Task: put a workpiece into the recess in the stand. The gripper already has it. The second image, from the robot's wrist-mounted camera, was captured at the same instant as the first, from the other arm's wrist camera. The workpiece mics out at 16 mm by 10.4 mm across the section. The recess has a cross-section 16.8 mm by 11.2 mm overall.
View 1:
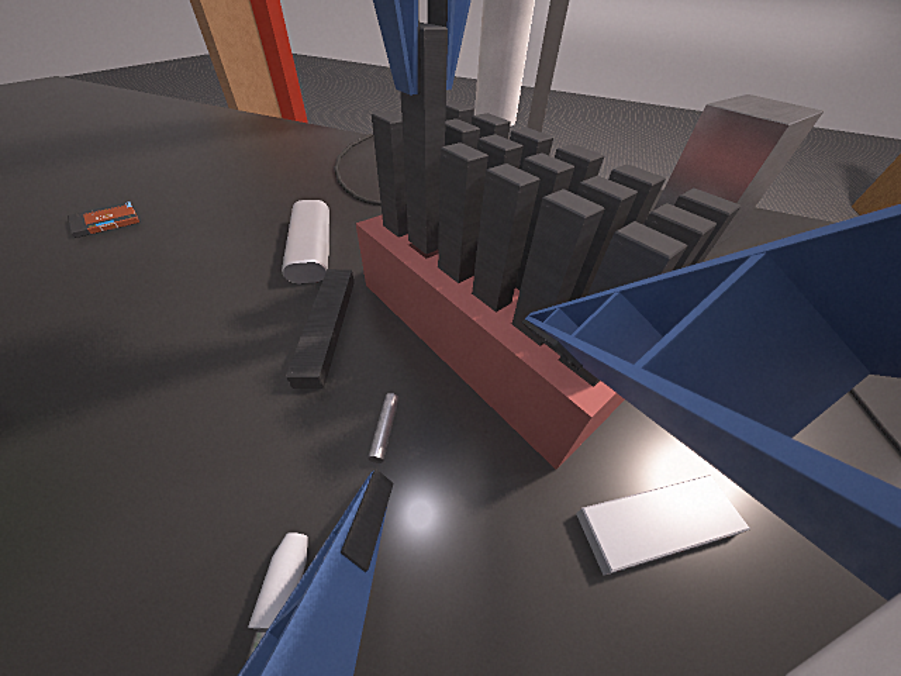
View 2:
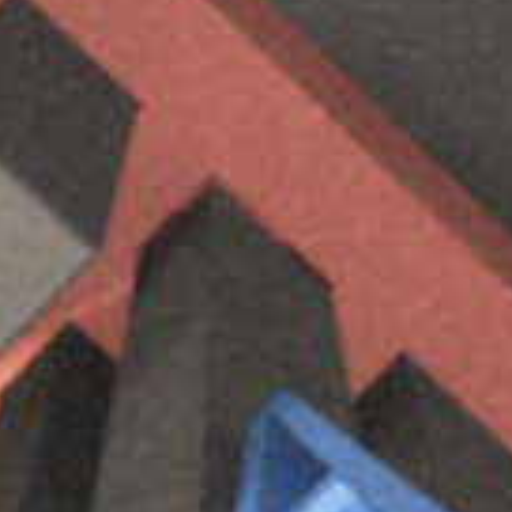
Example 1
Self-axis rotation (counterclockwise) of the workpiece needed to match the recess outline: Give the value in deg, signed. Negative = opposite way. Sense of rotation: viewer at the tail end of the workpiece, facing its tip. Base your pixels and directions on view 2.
0
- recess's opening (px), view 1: (425, 248)
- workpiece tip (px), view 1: (425, 245)
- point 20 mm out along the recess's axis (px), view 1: (424, 213)
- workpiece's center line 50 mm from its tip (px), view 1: (423, 143)
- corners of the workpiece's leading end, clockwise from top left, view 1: (409, 241), (423, 236), (440, 248), (426, 254)
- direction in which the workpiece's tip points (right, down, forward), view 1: [-0.05, 0.69, 0.73]
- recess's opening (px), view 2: (235, 269)
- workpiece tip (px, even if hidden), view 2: (235, 275)
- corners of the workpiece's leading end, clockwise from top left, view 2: (212, 186), (325, 292), (257, 362), (144, 257)
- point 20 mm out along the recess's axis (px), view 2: (235, 328)
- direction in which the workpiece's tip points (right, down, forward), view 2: [0.00, -0.18, 0.98]
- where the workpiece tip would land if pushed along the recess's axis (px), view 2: (235, 270)
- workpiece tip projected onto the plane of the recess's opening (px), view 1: (425, 248)
